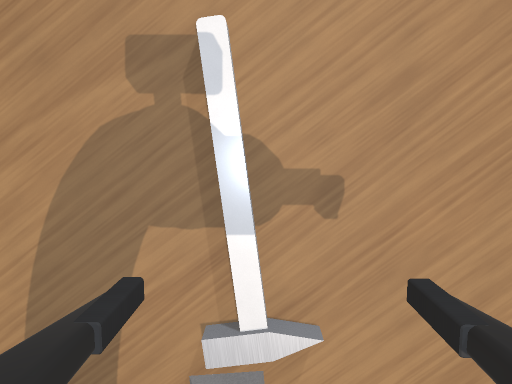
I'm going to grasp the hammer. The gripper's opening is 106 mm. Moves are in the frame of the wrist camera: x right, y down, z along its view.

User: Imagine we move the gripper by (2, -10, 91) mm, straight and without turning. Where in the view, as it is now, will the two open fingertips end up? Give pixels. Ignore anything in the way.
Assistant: (189, 236) and (351, 237)

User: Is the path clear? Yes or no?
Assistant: Yes

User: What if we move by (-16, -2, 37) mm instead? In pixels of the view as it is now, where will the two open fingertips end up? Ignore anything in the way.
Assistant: (134, 265) and (344, 266)
